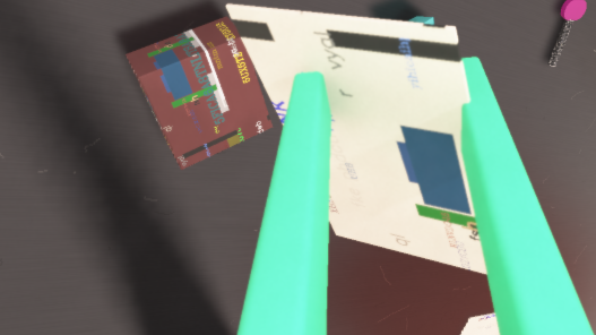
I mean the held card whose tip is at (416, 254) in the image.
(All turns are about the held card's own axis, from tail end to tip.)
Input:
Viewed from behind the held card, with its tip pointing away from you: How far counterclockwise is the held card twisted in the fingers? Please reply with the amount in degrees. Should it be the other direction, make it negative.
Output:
-29
